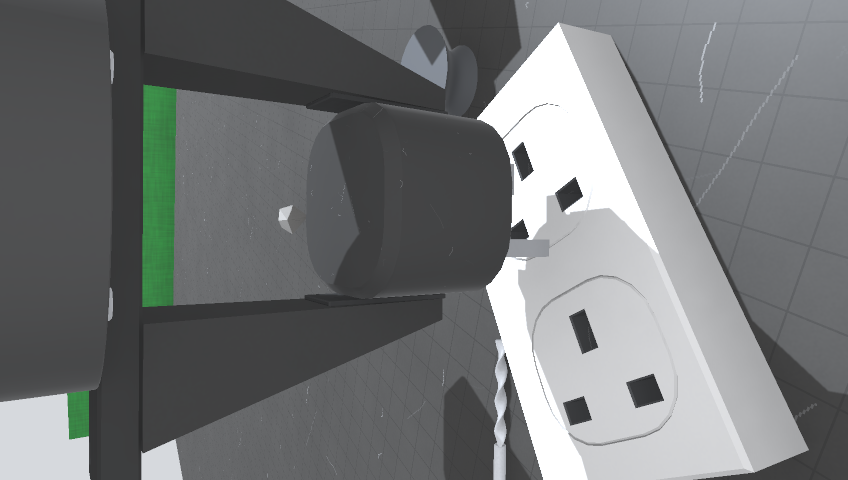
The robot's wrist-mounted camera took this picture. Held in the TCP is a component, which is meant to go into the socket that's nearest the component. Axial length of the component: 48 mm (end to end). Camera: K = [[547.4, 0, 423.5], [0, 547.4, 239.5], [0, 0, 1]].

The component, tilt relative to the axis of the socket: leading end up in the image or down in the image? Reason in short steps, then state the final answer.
Leading end at [509, 209]
30 mm back along its center line: [412, 205]
If it were straight, that would be at [407, 208]
The difference has a component of 3.5 px up in the image
At about 4.39 px/mm, that's 3.5 / 4.39 = 0.8 mm
Its rear end leans asin(0.8 / 30) = 2° that way, so its leading end points down in the image
Final answer: Down

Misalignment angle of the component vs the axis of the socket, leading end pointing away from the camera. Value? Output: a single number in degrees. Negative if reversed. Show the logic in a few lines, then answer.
Leading end at [509, 209]
30 mm back along its center line: [412, 205]
If it were straight, that would be at [407, 208]
The difference has a component of 4.7 px closer to the camera
At about 2.1 px/mm, that's 4.7 / 2.1 = 2.2 mm
Its rear end leans asin(2.2 / 30) = 4° that way, so its leading end points farther from the camera
Final answer: 4

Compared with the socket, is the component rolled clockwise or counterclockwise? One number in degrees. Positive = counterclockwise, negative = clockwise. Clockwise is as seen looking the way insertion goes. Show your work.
Across its leading end, its midline runs from [509, 254] to [510, 164]
Matched to the socket, that would run from [523, 249] to [496, 171]
So it's rolled about 27° clockwise
Final answer: -27

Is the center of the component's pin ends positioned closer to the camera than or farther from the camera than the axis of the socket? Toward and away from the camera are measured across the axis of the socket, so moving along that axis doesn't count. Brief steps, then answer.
Leading end at [509, 209], socket at [530, 184]
Gap along the axis ≈ 10.0 mm
Pushed straight in, it lands at [539, 209]
Its miss has a component of 9.6 px closer to the camera
Scale that way ≈ 2.51 px/mm
Offset = 9.6 / 2.51 = 3.8 mm
Final answer: Closer

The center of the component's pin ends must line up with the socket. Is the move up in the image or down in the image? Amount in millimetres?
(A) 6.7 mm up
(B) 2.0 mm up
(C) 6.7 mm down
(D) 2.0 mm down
A

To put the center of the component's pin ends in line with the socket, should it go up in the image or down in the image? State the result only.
Up

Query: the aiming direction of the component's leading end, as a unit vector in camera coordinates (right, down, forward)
[0.82, 0.00, 0.57]
